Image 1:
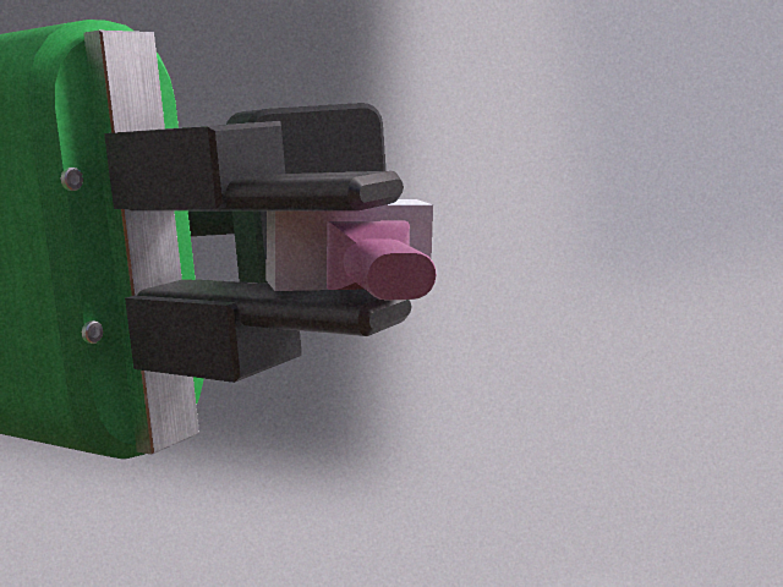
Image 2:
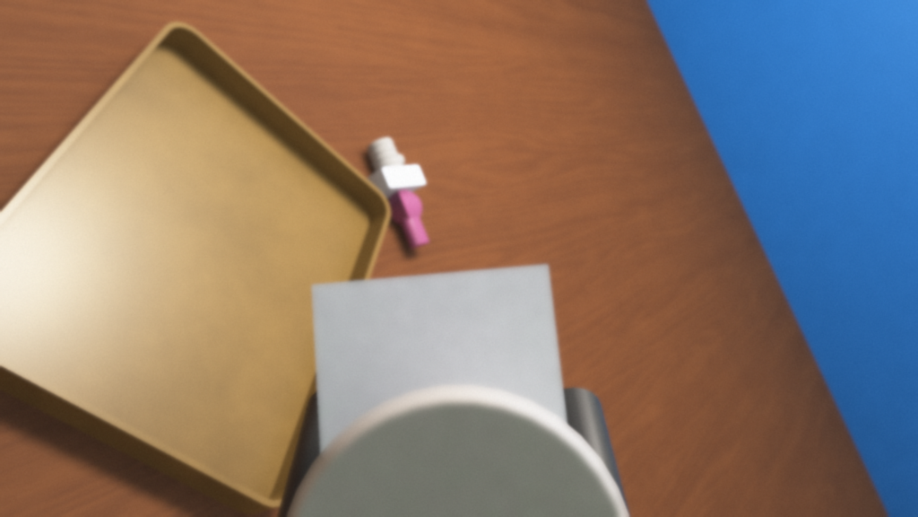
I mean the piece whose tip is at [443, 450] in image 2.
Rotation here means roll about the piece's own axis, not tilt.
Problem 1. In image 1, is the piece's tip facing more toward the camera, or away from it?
toward
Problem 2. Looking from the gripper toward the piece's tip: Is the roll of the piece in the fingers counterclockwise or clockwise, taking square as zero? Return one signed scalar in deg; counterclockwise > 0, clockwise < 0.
6
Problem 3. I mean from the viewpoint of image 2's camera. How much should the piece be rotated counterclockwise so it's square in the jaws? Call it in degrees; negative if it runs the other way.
-6
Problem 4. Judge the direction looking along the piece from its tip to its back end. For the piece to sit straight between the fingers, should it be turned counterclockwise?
yes
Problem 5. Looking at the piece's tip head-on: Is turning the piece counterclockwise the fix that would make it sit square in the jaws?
yes
